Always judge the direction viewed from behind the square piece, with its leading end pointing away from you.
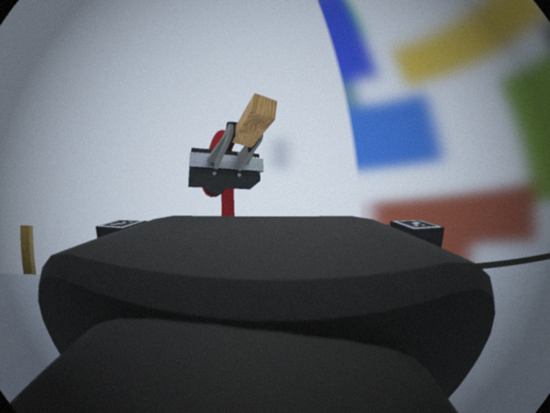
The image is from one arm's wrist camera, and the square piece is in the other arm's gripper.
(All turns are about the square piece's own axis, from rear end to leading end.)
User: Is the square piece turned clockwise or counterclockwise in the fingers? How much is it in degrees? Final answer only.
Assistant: Counterclockwise, 10°
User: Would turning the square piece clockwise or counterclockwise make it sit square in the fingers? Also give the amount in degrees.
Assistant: Clockwise, 10°
